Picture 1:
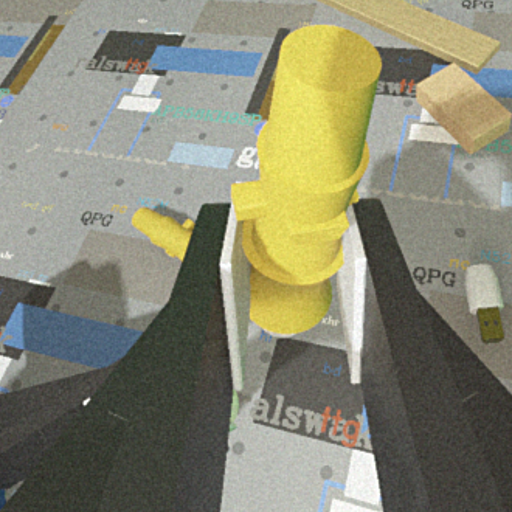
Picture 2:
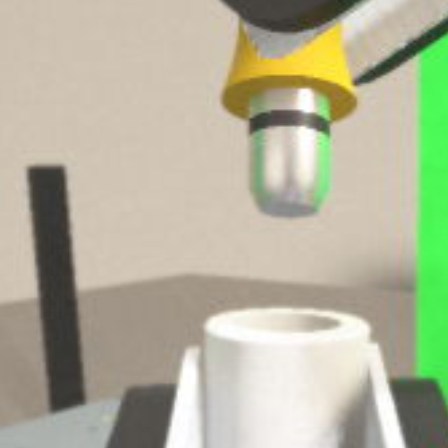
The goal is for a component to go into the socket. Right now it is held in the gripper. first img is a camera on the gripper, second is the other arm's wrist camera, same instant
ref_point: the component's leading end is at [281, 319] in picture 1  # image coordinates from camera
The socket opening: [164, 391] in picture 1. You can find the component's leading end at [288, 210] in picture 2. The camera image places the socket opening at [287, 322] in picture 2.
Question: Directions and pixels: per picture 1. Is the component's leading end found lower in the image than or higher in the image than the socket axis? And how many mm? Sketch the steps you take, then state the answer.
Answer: Tip at [281, 319], socket at [164, 391]
Gap along the axis ≈ 8.7 mm
Pushed straight in, it lands at [289, 329]
Its miss has a component of 58.6 px toward the top of the picture
Scale that way ≈ 4.49 px/mm
Offset = 58.6 / 4.49 = 13.1 mm
Final answer: higher, 13.1 mm
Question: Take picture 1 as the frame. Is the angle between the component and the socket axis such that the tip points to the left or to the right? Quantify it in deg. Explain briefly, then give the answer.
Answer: Tip at [281, 319]
50 mm back along its center line: [308, 177]
If it were straight, that would be at [199, 218]
The difference has a component of 100.7 px to the right
At about 7.16 px/mm, that's 100.7 / 7.16 = 14.1 mm
Its rear end leans asin(14.1 / 50) = 16° that way, so its tip points to the left
Final answer: left, 16°
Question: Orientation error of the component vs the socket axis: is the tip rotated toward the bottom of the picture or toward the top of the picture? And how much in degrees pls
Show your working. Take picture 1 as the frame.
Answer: Tip at [281, 319]
50 mm back along its center line: [308, 177]
If it were straight, that would be at [199, 218]
The difference has a component of 43.0 px toward the top of the picture
At about 6.46 px/mm, that's 43.0 / 6.46 = 6.7 mm
Its rear end leans asin(6.7 / 50) = 8° that way, so its tip points toward the bottom of the picture
Final answer: down, 8°
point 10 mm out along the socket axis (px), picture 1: [144, 384]
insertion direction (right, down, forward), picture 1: [0.14, 0.47, 0.87]
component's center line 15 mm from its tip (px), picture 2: [289, 96]
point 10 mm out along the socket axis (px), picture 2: [288, 217]
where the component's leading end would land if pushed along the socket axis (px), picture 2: [287, 278]
